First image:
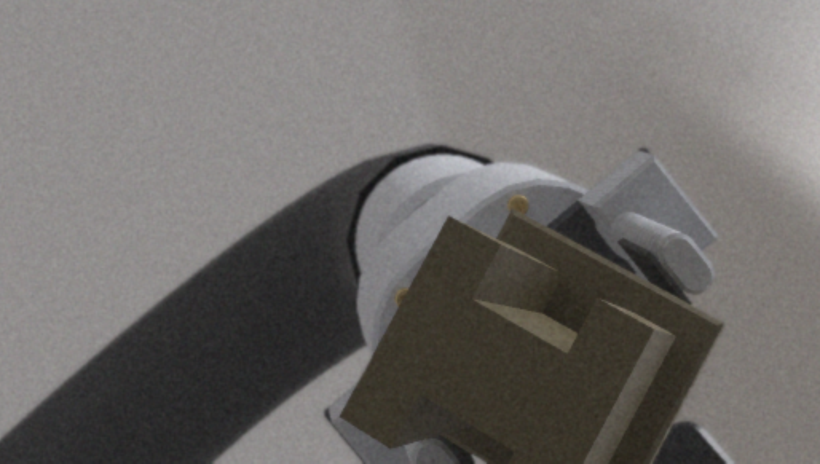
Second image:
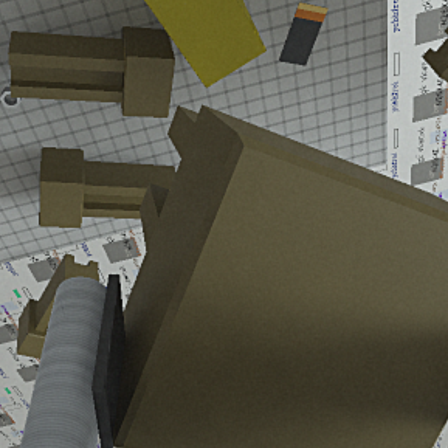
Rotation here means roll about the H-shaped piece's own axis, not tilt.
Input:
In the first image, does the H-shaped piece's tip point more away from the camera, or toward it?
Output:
toward
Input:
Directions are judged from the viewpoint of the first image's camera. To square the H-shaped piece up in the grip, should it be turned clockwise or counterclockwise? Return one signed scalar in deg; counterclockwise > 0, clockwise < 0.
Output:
-21
